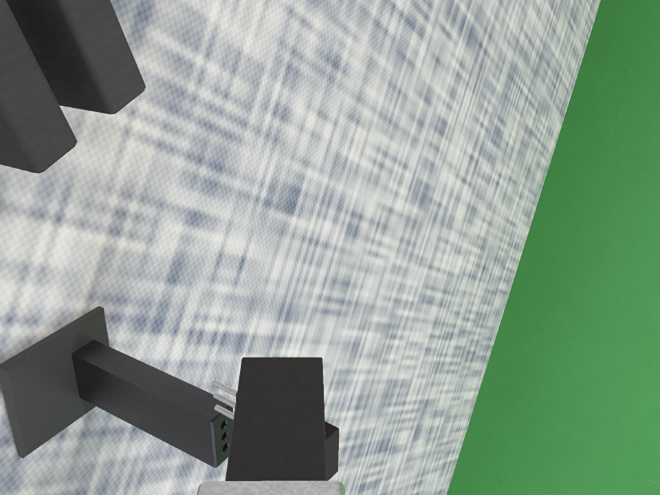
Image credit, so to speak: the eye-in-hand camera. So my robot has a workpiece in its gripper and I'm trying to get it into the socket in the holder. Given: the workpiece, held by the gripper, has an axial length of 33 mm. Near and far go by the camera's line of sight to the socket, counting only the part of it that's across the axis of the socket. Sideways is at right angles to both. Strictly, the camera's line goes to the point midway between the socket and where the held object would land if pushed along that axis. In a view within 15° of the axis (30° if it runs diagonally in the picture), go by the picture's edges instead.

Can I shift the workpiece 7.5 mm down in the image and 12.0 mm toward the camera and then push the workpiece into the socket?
No. That move goes the wrong way. Tilt the workpiece's rear end 2° up in the image and 2° away from the camera, pivoting on its tip. Shift the workpiece 7.5 mm down in the image and 12.0 mm away from the camera. Then guide it straight in.
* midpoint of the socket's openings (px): (224, 436)
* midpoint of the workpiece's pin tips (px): (215, 395)
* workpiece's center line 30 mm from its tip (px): (321, 450)
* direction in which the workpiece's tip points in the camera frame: [-0.81, -0.28, 0.52]
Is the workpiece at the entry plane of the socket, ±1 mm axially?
yes
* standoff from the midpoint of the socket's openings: 0.2 mm
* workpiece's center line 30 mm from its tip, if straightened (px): (325, 445)
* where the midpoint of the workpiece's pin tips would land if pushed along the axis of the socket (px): (214, 394)
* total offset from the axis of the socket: 14.2 mm
